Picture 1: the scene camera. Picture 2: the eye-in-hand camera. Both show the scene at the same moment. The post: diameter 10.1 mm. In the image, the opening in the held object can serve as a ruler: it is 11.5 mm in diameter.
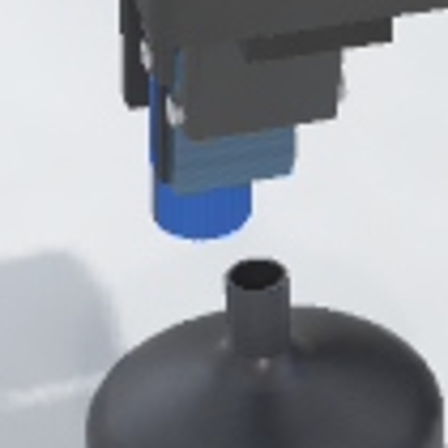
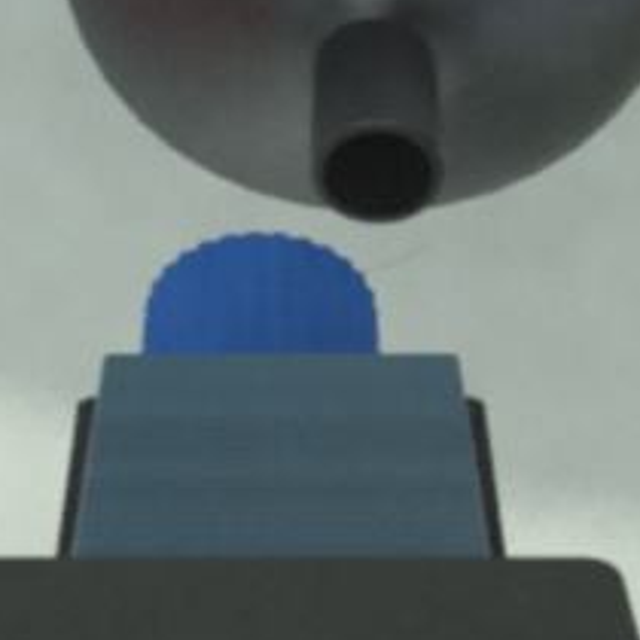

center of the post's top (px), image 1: [256, 275]
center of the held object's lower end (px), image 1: [201, 211]
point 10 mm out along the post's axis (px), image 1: [253, 222]
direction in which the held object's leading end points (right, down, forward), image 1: [-0.08, 0.85, 0.52]
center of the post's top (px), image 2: [377, 175]
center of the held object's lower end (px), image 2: [261, 313]
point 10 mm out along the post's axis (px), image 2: [380, 276]
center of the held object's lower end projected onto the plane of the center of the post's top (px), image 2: [271, 169]
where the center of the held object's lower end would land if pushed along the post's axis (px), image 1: [206, 284]
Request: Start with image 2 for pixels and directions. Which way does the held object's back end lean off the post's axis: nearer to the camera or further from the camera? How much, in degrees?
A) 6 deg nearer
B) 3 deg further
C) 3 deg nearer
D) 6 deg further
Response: B
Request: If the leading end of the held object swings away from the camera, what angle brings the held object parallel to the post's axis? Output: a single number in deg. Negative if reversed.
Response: 3
